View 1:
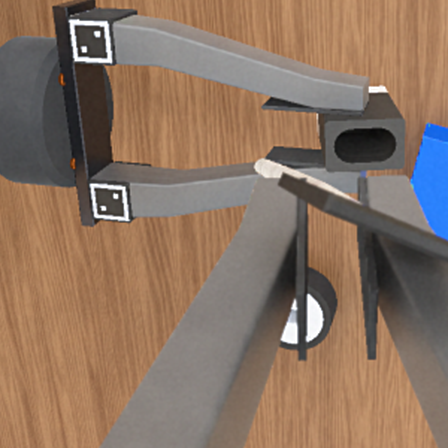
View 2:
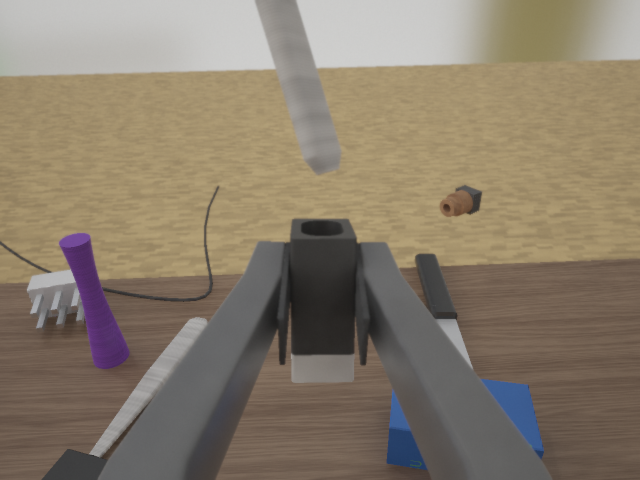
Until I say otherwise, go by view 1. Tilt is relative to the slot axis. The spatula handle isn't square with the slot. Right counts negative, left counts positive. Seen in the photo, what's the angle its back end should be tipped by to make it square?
11°
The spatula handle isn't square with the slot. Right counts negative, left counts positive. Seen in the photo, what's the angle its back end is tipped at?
-11°
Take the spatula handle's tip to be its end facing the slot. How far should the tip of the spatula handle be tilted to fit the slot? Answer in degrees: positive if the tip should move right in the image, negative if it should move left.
+11°
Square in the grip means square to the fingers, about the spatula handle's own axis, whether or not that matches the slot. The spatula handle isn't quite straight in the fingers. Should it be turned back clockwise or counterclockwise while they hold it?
It should be turned back counterclockwise, 24 degrees.
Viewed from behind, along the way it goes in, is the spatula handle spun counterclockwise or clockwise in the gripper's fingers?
clockwise
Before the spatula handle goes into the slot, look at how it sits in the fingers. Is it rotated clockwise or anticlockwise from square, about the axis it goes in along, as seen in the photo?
It's rotated clockwise from square.
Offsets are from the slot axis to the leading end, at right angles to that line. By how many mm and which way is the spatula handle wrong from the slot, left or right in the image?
32.0 mm left
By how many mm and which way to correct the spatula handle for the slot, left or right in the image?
32.0 mm right
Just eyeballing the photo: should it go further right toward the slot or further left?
It should go further right.
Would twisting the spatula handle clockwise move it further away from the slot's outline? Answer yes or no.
Yes
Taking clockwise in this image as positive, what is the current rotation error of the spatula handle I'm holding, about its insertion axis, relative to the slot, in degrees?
+26°
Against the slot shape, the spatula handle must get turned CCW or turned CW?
CCW
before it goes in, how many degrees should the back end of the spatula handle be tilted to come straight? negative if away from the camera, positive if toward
-16°
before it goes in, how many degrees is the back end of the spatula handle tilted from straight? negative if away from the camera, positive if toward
+16°
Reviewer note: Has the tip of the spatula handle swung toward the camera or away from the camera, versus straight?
The tip has swung 16° away from the camera.
